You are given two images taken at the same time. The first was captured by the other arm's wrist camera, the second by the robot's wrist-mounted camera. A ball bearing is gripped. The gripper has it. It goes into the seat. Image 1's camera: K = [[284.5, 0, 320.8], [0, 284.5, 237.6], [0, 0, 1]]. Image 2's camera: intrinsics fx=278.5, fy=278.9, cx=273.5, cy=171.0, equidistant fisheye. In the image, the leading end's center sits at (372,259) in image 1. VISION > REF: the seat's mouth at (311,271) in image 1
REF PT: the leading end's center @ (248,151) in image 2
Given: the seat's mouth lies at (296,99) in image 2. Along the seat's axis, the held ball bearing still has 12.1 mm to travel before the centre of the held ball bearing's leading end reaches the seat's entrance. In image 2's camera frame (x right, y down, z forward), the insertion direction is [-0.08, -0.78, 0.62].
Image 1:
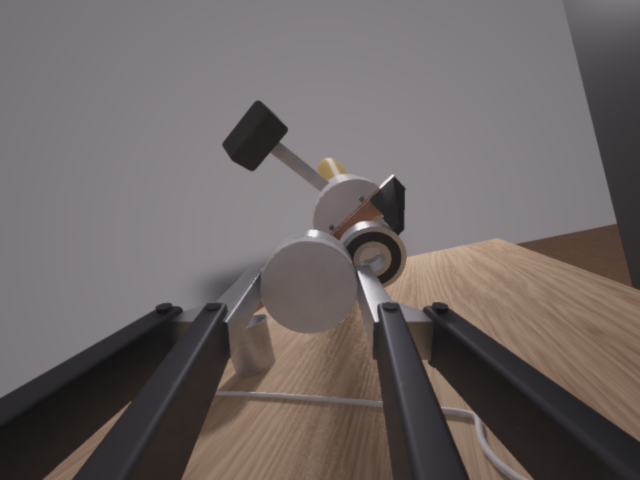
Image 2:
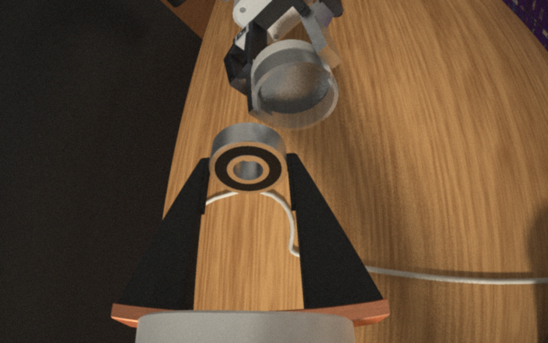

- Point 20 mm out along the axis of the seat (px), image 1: (313,259)
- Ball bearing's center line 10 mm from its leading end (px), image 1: (369,253)
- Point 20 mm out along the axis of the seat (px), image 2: (302,127)
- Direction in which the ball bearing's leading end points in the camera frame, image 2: [-0.04, -0.75, 0.66]
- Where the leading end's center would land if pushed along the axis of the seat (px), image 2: (248,134)
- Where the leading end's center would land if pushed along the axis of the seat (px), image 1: (376,266)
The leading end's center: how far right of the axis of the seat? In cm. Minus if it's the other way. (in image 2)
-2.62
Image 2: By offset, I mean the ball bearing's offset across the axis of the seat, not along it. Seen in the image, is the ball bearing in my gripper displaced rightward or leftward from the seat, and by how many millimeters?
Leftward, 26.2 mm
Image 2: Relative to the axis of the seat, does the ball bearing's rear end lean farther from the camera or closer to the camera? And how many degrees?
Closer, 3.4°
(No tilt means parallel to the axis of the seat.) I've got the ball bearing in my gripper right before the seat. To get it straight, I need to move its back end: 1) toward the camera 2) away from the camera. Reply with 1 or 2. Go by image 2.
2
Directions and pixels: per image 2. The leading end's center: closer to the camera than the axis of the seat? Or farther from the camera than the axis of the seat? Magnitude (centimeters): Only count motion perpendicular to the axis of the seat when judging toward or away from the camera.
Farther, 1.98 cm
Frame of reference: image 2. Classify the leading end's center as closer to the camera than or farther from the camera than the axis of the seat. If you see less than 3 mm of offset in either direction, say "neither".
Farther
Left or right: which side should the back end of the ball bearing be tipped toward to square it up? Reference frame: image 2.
Right
